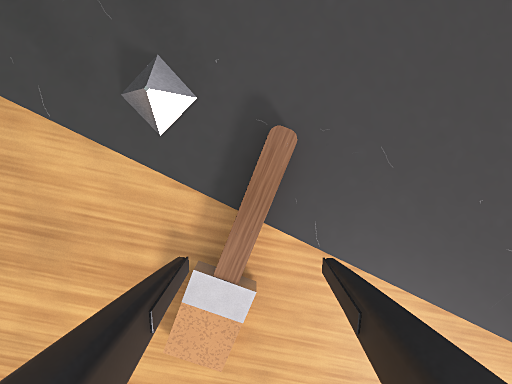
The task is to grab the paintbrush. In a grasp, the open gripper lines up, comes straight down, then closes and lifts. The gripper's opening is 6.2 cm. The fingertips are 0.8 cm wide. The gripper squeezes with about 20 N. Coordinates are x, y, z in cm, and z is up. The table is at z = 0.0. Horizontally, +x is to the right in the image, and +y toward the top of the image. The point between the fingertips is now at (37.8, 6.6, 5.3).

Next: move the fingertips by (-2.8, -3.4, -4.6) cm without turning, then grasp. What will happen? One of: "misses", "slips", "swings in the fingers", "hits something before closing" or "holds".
holds

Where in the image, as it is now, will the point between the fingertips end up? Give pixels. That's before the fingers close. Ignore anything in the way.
(215, 276)

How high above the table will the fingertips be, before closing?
0.8 cm

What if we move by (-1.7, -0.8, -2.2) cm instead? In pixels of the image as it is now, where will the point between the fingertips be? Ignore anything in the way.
(225, 257)

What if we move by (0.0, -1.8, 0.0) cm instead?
(255, 299)

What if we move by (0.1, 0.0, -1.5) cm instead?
(256, 250)

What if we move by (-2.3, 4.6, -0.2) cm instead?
(203, 164)

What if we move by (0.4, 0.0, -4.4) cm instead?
(262, 231)

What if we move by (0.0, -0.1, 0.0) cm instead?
(255, 266)

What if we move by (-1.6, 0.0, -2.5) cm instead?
(228, 242)

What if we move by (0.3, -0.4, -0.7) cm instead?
(261, 265)
